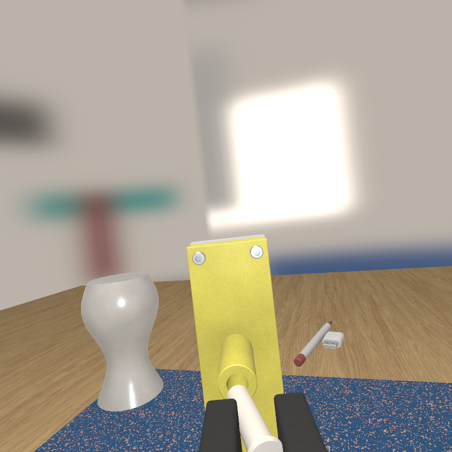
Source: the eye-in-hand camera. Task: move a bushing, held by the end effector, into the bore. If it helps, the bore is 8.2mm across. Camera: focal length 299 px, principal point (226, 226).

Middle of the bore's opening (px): (237, 384)
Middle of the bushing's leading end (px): (237, 396)
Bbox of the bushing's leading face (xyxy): [227, 384, 248, 407]
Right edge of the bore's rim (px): (248, 384)
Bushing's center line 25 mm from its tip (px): (260, 444)
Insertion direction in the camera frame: [0.03, -0.01, 1.00]
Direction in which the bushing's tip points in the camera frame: [-0.20, 0.03, 0.98]
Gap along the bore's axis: 5.7 mm
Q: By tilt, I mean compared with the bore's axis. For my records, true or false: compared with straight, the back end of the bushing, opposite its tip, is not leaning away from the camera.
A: True
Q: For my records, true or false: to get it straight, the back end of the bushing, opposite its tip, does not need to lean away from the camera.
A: False
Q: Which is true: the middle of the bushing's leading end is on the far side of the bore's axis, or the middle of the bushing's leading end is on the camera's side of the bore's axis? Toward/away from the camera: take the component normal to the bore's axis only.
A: Far side
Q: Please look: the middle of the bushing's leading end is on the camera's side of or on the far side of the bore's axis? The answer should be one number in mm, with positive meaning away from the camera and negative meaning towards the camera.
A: +1.0
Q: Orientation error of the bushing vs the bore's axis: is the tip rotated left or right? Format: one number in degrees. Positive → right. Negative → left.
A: -13
